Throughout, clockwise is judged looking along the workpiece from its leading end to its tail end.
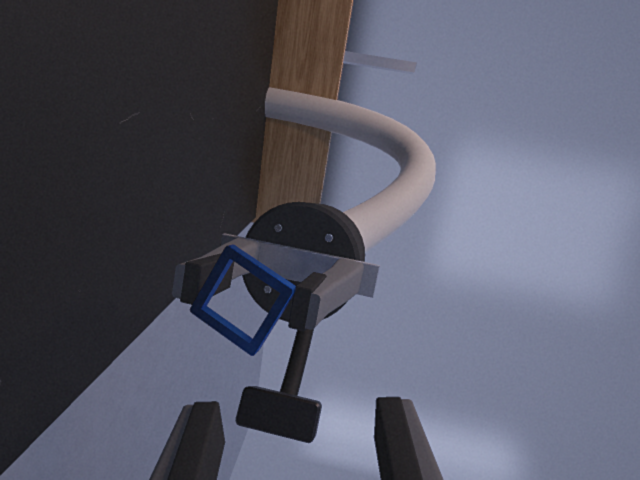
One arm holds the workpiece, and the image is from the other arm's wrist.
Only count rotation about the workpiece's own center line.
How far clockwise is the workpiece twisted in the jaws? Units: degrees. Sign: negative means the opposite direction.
21

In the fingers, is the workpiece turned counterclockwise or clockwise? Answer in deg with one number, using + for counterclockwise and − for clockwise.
-21
